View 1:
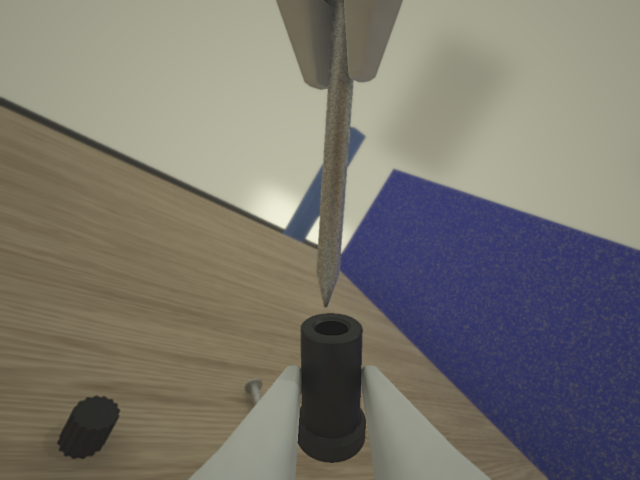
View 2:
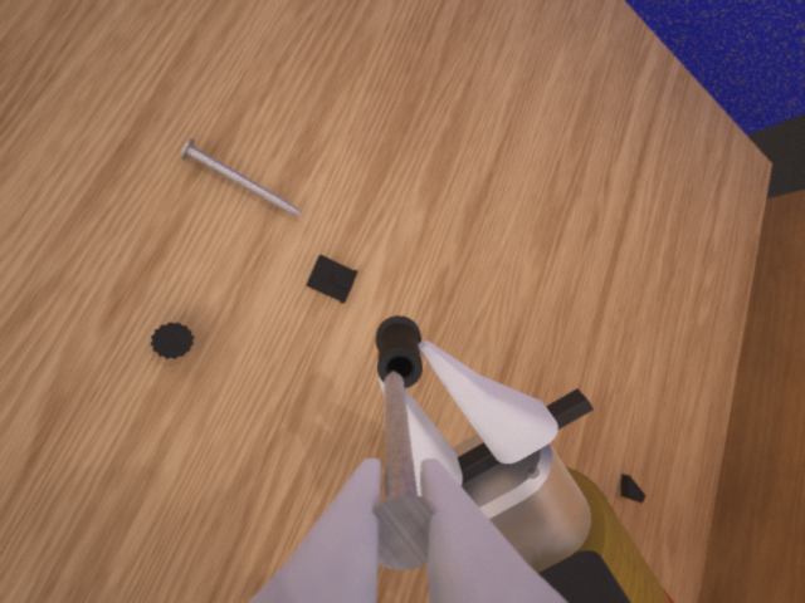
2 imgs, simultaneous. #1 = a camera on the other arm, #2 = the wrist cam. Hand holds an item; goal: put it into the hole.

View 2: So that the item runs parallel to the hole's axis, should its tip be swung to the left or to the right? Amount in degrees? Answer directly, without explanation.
Right, 1°
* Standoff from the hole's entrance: 4.0 mm
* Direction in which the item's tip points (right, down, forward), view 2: [-0.05, -0.18, 0.98]
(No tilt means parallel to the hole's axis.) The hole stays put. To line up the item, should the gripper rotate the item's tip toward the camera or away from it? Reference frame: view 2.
Rotate the tip 5° toward the camera.
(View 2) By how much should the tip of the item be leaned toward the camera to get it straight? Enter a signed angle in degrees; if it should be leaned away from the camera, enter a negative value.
5°
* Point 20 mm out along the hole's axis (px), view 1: (332,245)
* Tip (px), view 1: (325,307)
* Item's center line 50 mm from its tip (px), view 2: (399,461)
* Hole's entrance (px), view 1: (331,325)
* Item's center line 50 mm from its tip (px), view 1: (340,91)
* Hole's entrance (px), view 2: (400,369)
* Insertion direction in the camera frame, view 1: [0.00, 0.98, 0.21]
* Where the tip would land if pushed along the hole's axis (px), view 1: (325,322)
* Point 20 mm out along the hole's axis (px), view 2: (401,399)
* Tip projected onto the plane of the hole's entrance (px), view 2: (393,366)
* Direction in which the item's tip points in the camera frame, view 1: [-0.06, 0.99, 0.15]
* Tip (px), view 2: (393,372)
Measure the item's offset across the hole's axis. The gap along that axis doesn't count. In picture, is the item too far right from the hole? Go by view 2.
No
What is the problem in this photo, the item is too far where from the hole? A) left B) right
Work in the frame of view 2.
A
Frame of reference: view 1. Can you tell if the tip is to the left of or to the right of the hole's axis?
Left
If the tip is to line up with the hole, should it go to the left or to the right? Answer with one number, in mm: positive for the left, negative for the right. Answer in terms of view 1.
-1.5
